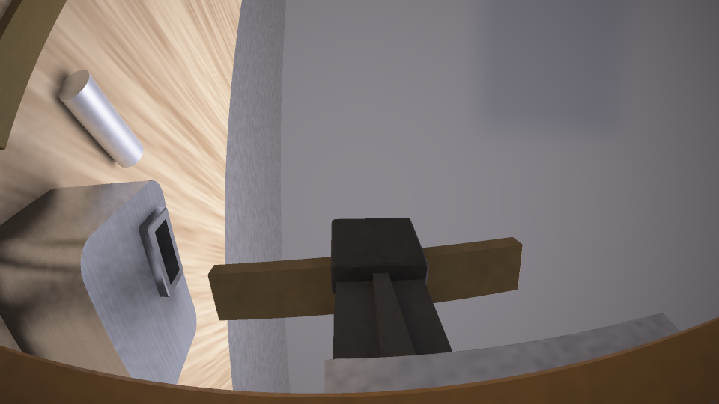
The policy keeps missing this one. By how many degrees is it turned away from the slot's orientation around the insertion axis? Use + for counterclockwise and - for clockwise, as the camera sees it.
-9°

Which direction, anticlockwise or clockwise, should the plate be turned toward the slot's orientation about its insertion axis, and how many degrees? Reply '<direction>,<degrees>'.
anticlockwise,9

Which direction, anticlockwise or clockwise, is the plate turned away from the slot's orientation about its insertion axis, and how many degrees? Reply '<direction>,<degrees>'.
clockwise,9

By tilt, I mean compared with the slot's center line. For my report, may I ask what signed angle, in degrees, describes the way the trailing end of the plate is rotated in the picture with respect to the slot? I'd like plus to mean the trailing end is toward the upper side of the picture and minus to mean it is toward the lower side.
+2°

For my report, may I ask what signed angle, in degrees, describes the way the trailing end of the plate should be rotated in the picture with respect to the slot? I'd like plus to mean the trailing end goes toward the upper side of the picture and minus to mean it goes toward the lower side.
-2°

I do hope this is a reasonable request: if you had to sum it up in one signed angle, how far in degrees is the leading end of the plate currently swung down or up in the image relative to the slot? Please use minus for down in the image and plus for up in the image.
-2°

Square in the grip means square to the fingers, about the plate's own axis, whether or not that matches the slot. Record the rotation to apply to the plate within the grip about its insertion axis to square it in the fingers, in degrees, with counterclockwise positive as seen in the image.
+9°

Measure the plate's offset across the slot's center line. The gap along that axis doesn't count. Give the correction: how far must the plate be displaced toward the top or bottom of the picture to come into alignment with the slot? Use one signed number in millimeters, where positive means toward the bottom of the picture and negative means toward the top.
-12.5 mm

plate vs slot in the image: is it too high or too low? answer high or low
low

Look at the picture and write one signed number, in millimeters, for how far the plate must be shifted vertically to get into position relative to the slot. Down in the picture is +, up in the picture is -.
-12.5 mm

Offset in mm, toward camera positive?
-11.7 mm

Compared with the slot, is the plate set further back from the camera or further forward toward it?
Further back

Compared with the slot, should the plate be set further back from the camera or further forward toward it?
Further forward
